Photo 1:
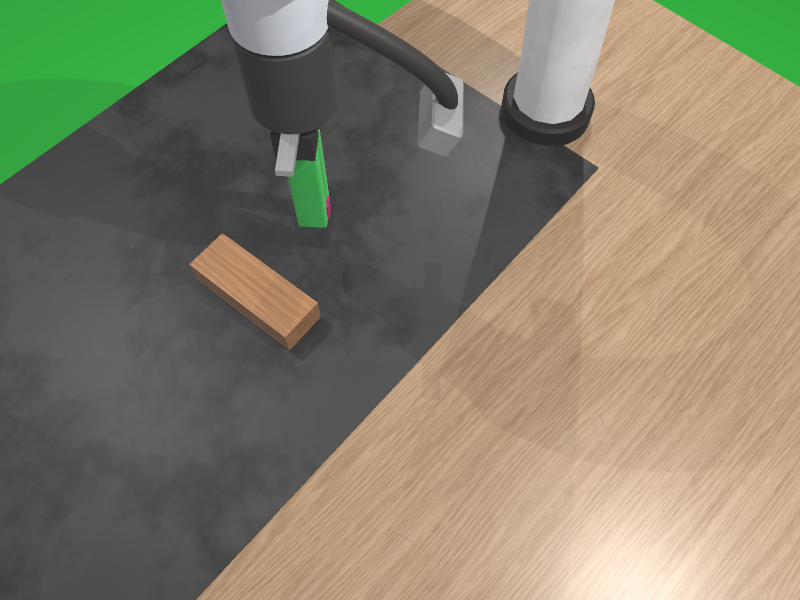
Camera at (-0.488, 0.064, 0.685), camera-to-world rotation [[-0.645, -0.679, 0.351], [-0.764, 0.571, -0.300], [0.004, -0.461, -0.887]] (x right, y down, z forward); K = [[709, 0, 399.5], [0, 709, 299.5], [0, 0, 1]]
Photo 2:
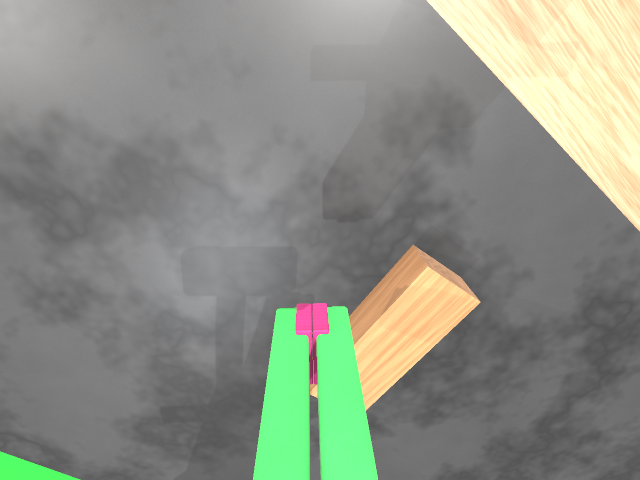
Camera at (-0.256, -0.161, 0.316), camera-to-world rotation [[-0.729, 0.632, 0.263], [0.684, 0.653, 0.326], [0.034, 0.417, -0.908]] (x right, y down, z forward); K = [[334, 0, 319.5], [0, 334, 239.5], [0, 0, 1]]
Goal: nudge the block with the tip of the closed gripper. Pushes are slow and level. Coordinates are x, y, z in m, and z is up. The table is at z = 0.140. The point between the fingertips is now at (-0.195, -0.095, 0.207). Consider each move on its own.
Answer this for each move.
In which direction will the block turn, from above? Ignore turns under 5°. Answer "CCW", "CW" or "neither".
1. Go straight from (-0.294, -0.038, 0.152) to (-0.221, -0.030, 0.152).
neither
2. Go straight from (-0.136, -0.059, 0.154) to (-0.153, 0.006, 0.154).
CCW
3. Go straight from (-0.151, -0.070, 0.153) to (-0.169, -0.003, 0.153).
CCW
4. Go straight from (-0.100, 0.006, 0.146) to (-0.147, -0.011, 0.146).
neither
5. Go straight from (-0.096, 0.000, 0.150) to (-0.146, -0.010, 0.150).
neither
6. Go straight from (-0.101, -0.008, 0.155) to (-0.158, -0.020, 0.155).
neither
